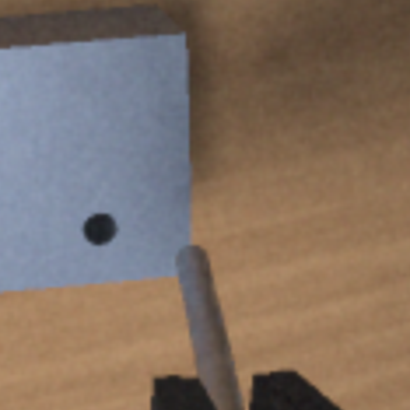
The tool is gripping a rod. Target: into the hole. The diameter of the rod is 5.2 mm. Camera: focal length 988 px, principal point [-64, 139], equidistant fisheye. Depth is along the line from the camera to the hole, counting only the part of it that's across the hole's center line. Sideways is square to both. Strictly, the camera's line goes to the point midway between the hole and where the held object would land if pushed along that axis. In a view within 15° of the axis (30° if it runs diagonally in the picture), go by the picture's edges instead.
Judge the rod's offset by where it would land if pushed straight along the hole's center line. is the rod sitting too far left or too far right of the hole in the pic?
too far right

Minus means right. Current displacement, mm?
-12.2 mm

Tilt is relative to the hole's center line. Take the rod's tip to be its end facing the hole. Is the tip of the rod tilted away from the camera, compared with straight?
No

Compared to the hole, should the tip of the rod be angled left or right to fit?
Left.
